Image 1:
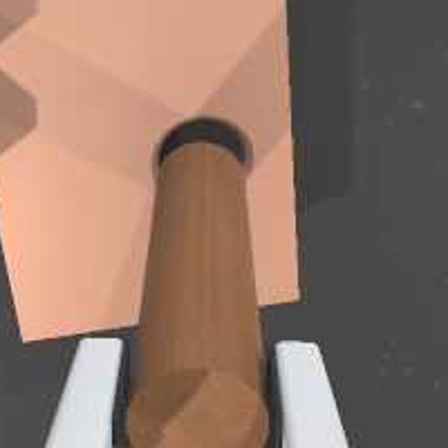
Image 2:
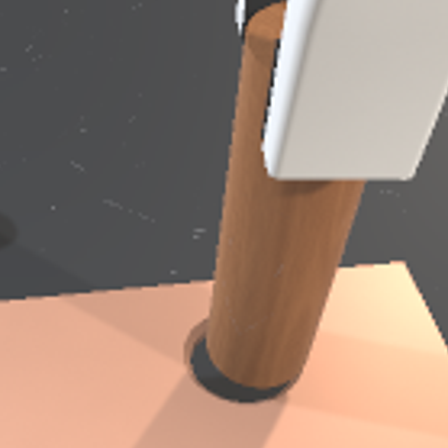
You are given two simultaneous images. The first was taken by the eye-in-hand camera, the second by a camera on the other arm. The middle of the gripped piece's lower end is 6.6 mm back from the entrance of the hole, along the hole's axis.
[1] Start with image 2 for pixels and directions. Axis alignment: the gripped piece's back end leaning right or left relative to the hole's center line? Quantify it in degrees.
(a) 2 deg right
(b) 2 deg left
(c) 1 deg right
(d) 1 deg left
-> a
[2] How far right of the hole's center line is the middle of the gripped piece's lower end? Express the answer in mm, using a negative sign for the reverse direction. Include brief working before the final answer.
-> Tip at [258, 342], hole at [243, 355]
Gap along the axis ≈ 6.6 mm
Pushed straight in, it lands at [255, 358]
Its miss has a component of 12.2 px right
Scale that way ≈ 3.81 px/mm
Offset = 12.2 / 3.81 = 3.2 mm
Final answer: 3.2
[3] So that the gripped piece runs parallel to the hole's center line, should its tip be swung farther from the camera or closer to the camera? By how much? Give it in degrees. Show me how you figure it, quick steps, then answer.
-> If it were straight, the gripped piece would be seen about 41° from end-on
It's seen about 33° from end-on
Its back end leans 41 - 33 = 8° closer to the camera, so its tip points farther from the camera
Final answer: Closer, 8 deg
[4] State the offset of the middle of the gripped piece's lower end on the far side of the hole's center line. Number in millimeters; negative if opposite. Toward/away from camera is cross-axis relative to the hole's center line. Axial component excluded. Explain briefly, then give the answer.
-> Image 2: tip at [258, 342], hole at [243, 355]
Image 1: tip at [201, 181], hole at [202, 162]
Let g be the gap along the axis, d the offset away from image 2's camera, and s the offset to the right in image 2
s ≈ 3.2 mm
In image 2 it looks 3.7 mm out along the axis: 0.64 g + 0.77 d - 0.01 s = 3.7
In image 1 it looks -2.1 mm across the axis (right is positive): 0.87 d - 0.49 s = -2.1
Solving: g = 6.6 mm, d = -0.6 mm
Final answer: -0.6
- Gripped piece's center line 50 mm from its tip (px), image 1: [199, 284]
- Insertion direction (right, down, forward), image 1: [-0.12, -0.35, 0.93]
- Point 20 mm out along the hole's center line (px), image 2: [251, 302]
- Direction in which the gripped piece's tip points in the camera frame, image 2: [-0.08, 0.60, 0.80]
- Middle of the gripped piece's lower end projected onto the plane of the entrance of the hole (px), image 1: [198, 171]
